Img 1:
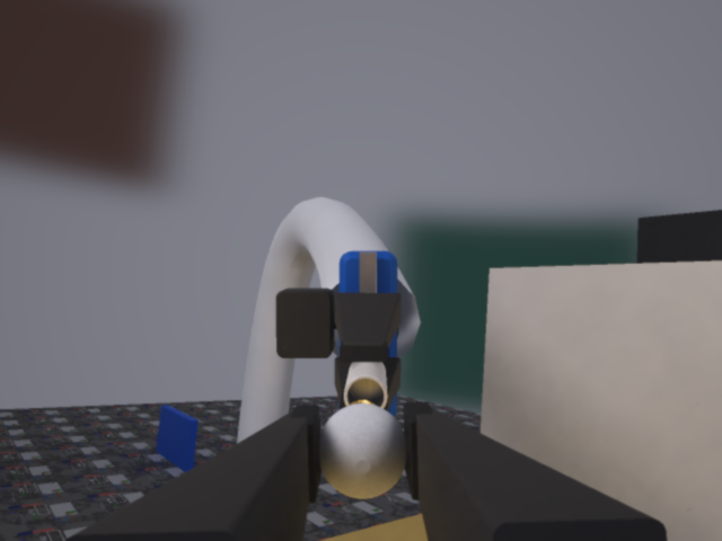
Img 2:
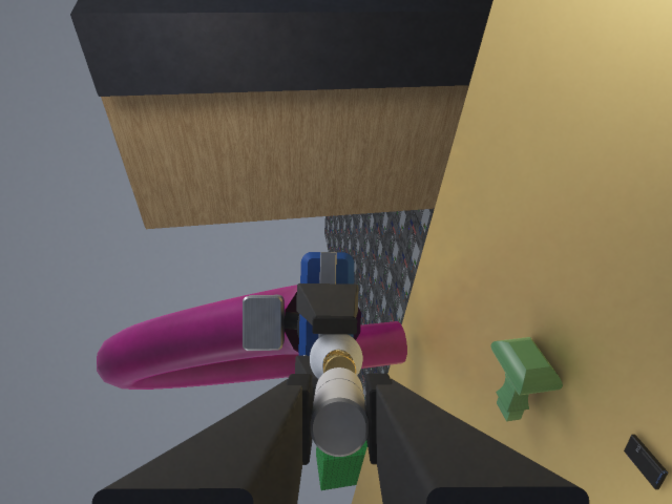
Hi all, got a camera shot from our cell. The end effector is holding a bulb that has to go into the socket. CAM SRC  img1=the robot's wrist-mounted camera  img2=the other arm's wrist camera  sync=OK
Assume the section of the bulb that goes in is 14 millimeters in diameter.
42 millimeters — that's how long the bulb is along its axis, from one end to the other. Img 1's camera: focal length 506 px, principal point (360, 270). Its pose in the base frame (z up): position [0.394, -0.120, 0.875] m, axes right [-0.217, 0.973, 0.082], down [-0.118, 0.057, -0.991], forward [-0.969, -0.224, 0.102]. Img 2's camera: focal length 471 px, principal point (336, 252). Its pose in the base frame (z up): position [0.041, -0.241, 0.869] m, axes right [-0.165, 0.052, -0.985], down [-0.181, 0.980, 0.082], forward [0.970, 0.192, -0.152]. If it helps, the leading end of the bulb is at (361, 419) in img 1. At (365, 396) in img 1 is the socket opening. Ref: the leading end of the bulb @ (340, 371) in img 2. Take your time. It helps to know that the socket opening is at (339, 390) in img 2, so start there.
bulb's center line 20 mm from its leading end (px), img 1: (362, 438)
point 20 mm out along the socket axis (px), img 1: (364, 413)
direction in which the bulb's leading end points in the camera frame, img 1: [-0.01, 0.01, 1.00]
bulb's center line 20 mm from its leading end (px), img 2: (337, 362)
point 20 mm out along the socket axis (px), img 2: (339, 376)
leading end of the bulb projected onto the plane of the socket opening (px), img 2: (340, 388)
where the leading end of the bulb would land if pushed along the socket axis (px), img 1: (363, 397)

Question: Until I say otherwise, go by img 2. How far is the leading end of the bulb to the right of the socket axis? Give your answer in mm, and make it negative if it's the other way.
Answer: +0.5

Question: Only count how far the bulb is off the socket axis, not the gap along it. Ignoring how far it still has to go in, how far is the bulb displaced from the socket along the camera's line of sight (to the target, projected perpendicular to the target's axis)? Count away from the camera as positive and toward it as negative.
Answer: -0.7 mm

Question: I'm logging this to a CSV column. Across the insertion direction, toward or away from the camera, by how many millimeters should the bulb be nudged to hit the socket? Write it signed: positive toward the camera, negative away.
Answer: -0.7

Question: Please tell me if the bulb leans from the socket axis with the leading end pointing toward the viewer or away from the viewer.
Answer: toward

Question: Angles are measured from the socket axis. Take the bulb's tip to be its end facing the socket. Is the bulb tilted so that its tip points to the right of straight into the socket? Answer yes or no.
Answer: yes

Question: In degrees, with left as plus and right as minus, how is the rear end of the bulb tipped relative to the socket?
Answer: +4°
